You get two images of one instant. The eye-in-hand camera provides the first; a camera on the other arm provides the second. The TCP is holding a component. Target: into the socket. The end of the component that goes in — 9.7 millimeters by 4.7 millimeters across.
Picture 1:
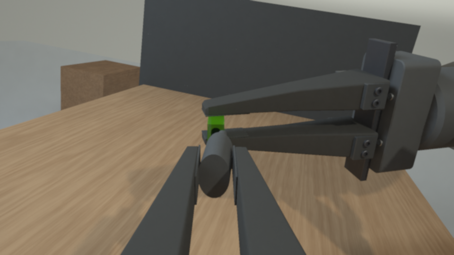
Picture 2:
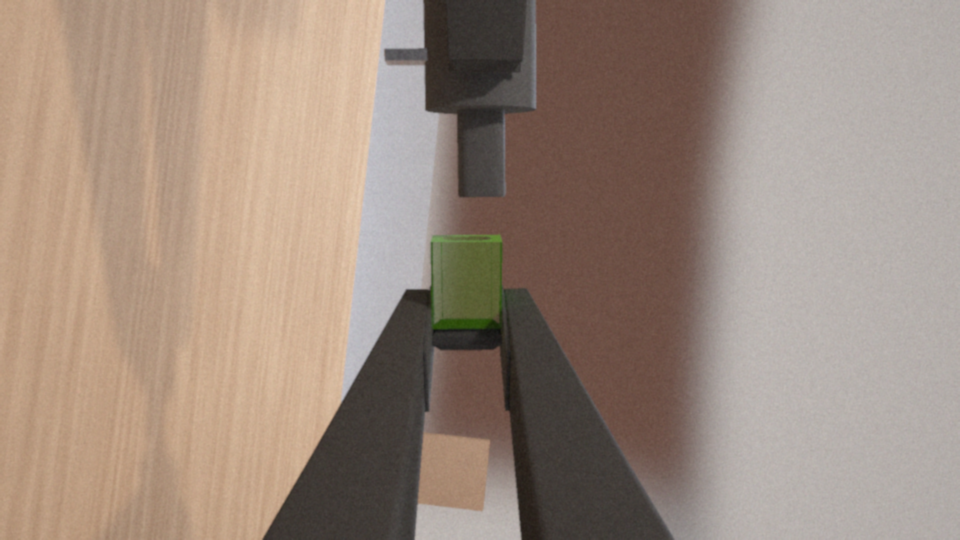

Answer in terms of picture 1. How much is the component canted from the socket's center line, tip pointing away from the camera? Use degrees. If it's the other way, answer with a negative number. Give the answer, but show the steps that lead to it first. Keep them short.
Tip at (222, 137)
30 mm back along its center line: (216, 164)
If it were straight, that would be at (223, 164)
The difference has a component of 0.4 px away from the camera
At about 1.86 px/mm, that's 0.4 / 1.86 = 0.2 mm
Its rear end leans asin(0.2 / 30) = 0° that way
So: 0

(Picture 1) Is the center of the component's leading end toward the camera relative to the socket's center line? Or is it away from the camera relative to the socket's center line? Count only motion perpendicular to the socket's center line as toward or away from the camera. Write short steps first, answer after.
Picture 1: tip at (222, 137), socket at (215, 136)
Picture 2: tip at (481, 197), socket at (466, 238)
Let g be the gap along the axis, d the offset away from picture 1's camera, and s the offset to the right in picture 1
s ≈ 3.9 mm
In picture 1 it looks 0.9 mm out along the axis: 0.41 g + 0.91 d - 0.02 s = 0.9
In picture 2 it looks 8.5 mm out along the axis: 0.99 g - 0.15 s = 8.5
Solving: g = 9.2 mm, d = -3.1 mm
So: toward

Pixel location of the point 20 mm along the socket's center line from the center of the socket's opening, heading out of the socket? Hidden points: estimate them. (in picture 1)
(215, 151)

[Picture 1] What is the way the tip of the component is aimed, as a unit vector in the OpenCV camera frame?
[0.08, -0.39, 0.92]

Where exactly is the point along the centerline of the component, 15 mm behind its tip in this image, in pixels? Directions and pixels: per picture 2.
(480, 123)

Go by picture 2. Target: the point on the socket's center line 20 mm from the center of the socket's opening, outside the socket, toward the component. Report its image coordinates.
(465, 143)

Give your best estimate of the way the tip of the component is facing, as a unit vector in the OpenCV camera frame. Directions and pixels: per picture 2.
[0.01, 1.00, 0.09]

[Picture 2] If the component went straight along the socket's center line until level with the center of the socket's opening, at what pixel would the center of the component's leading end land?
(481, 241)

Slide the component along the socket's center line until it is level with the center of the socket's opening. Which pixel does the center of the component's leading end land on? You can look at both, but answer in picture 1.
(222, 131)
